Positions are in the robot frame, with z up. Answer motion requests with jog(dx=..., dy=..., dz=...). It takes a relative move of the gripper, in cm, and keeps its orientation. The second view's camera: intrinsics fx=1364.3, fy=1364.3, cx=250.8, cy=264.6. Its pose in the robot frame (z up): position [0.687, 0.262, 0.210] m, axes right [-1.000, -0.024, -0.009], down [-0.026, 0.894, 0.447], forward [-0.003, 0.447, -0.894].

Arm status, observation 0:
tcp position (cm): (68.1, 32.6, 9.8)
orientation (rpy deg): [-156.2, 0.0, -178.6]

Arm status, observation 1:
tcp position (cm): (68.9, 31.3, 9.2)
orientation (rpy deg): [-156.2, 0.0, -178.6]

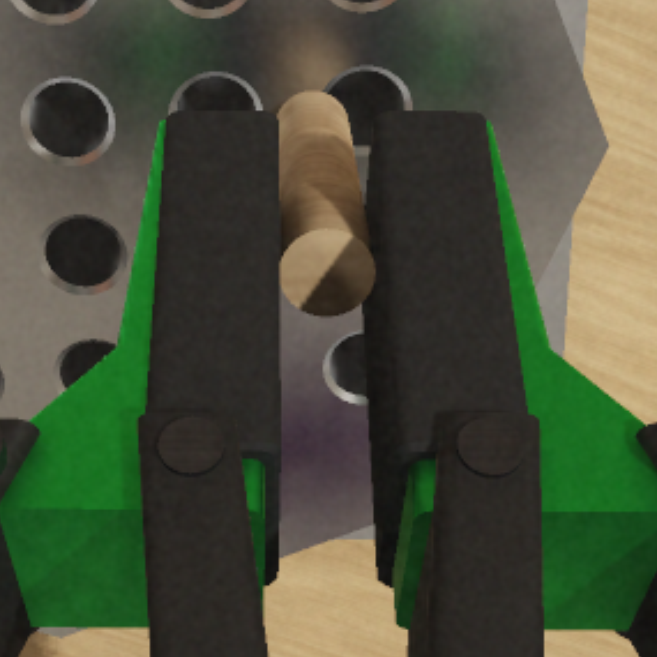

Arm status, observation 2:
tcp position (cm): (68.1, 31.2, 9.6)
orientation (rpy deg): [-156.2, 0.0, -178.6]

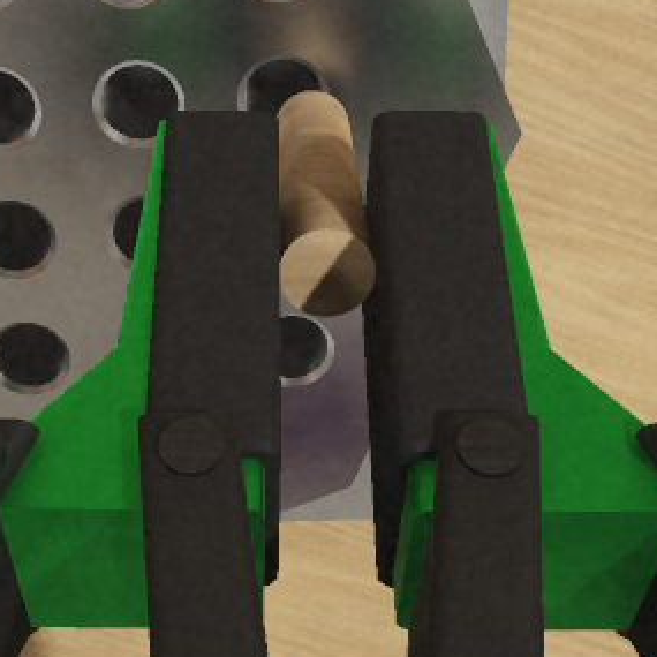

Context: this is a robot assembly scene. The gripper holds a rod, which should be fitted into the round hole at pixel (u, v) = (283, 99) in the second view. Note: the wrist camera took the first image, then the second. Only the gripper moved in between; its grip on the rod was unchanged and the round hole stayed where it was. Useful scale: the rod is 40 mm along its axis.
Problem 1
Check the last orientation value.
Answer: [-156.2, 0.0, -178.6]

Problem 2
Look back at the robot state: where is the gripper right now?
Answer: (68.1, 31.2, 9.6)
